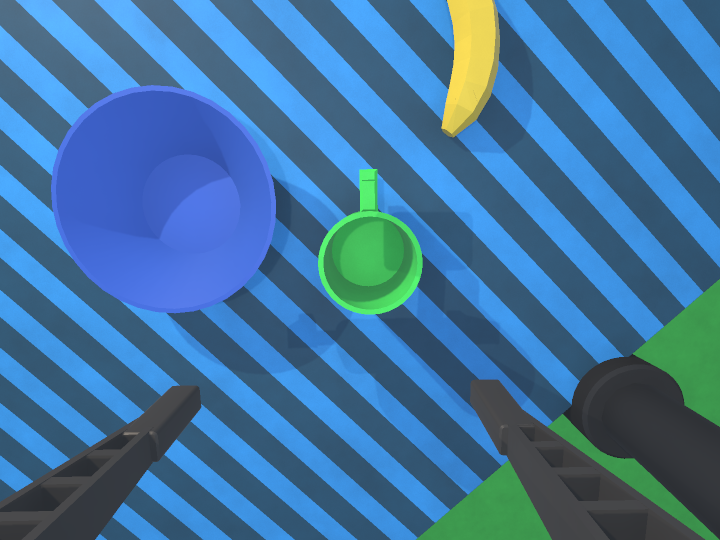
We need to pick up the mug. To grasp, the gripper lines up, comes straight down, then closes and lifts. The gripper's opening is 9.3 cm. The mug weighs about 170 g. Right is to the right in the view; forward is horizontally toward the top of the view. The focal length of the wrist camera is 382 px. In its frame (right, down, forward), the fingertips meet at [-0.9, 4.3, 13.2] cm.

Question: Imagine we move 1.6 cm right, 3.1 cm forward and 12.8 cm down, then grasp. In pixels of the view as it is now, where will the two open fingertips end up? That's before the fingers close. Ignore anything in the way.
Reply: [301, 258] and [441, 255]

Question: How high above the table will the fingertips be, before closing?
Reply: 7.9 cm

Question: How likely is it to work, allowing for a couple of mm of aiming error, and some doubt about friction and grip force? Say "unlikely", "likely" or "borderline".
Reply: likely
